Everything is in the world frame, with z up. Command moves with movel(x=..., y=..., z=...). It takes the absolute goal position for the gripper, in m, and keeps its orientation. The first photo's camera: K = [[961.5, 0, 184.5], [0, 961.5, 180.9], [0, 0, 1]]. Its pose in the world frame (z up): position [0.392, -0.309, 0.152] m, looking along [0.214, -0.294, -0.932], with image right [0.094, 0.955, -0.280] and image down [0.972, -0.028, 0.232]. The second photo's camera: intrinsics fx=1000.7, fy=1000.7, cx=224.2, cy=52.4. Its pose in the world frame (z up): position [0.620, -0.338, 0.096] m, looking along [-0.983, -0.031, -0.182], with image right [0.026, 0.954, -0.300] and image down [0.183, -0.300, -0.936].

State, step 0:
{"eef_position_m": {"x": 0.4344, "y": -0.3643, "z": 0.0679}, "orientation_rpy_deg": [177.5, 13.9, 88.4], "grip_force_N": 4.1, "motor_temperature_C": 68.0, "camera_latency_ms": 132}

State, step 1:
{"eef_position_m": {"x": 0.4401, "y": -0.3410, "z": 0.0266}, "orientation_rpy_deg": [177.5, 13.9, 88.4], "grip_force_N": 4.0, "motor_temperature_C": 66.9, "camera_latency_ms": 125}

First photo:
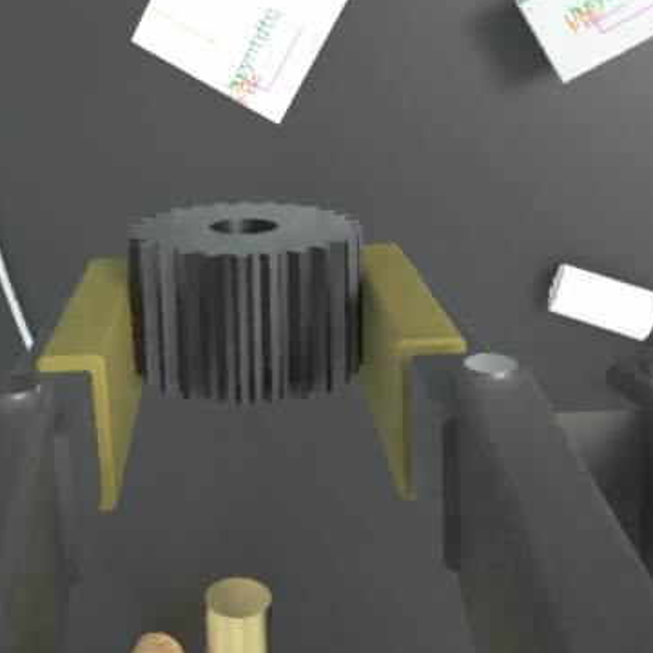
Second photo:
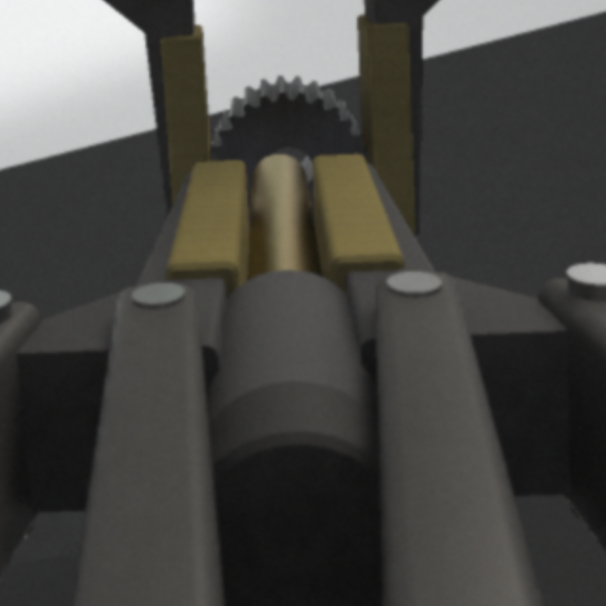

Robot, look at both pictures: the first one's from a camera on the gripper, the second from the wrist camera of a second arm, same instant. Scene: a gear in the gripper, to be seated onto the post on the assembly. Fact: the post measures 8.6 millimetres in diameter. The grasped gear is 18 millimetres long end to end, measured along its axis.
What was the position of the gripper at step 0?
{"x": 0.4344, "y": -0.3643, "z": 0.0679}
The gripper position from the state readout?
{"x": 0.4401, "y": -0.3410, "z": 0.0266}
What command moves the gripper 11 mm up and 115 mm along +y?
movel(x=0.4401, y=-0.2260, z=0.0376)
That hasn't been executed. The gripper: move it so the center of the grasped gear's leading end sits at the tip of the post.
movel(x=0.4696, y=-0.3427, z=0.0350)
